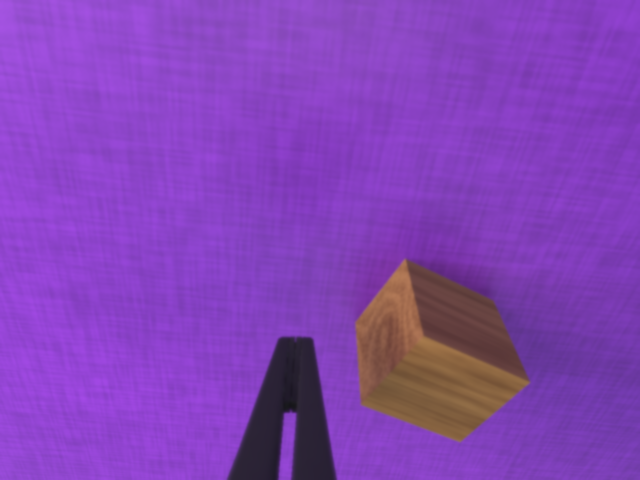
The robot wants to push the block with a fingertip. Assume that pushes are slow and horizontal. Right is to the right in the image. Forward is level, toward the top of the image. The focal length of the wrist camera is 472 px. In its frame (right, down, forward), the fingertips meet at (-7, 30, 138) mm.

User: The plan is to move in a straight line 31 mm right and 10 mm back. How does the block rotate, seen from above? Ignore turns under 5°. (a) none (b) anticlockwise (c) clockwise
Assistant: a

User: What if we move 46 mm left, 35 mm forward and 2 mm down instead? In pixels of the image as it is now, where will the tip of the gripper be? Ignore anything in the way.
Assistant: (112, 235)

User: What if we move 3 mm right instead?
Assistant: (306, 342)

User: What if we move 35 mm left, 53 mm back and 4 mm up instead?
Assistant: (198, 460)
